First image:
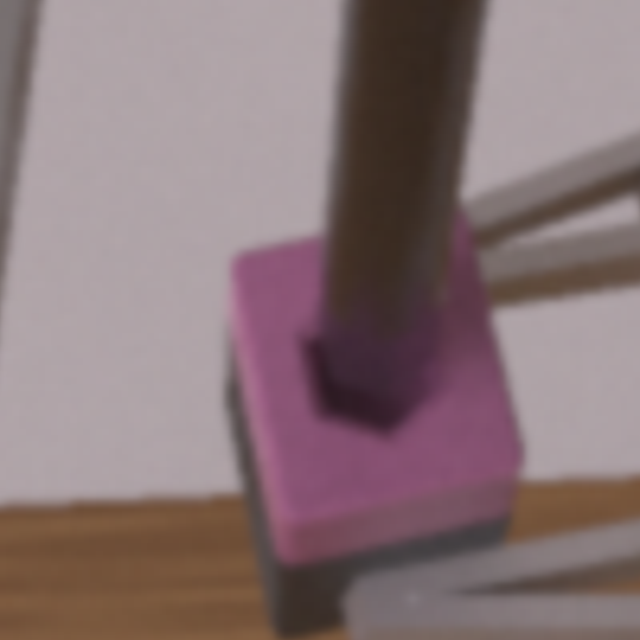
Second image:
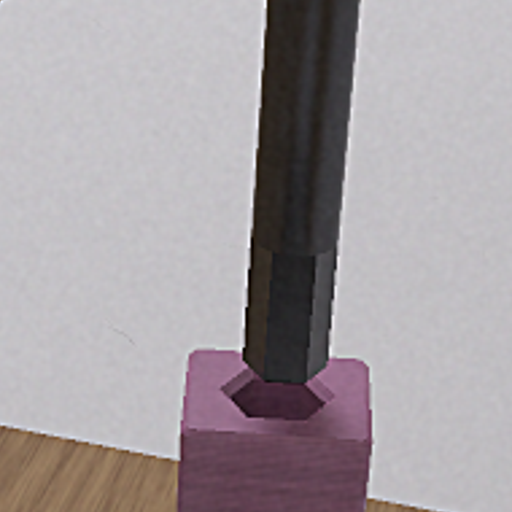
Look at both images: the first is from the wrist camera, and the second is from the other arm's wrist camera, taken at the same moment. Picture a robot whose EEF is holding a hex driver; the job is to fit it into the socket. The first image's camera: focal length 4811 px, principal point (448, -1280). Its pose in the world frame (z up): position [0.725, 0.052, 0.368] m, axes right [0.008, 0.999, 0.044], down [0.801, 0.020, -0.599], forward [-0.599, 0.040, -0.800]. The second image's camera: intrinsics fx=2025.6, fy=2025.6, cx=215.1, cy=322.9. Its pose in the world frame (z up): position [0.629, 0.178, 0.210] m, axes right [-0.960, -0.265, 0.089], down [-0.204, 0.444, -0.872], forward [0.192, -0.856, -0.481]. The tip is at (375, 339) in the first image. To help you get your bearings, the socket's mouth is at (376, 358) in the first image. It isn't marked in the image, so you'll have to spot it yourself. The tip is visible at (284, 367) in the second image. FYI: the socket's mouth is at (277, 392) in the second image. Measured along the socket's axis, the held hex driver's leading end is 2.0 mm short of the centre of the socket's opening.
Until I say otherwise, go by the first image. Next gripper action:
It's lined up and straight, so guide it straight in.

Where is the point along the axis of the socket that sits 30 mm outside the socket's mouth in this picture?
(401, 154)

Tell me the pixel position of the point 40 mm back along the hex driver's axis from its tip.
(409, 50)

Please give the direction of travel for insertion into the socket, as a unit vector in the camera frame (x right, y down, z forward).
[-0.05, 0.57, 0.82]

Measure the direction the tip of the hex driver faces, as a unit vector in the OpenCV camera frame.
[-0.05, 0.57, 0.82]

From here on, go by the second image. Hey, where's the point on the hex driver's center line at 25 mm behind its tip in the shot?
(311, 21)

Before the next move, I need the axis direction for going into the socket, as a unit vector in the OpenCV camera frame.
[-0.05, 0.88, 0.48]

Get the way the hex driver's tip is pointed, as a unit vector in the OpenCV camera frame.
[-0.05, 0.88, 0.47]

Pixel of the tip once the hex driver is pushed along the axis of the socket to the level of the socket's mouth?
(282, 392)

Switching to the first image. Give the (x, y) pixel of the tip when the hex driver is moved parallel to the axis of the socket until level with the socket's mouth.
(374, 352)
